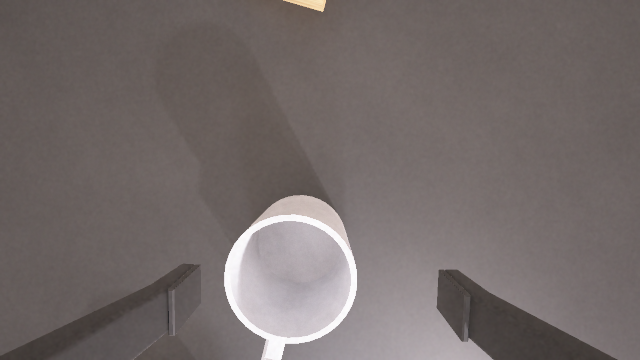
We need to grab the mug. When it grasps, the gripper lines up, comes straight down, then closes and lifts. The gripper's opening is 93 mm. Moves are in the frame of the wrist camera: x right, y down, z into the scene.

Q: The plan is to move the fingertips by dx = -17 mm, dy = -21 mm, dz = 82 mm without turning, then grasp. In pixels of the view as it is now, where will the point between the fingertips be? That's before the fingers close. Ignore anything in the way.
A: [293, 212]

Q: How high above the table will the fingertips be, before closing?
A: 49 mm

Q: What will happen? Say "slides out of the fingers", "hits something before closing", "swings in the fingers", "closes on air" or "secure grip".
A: slides out of the fingers
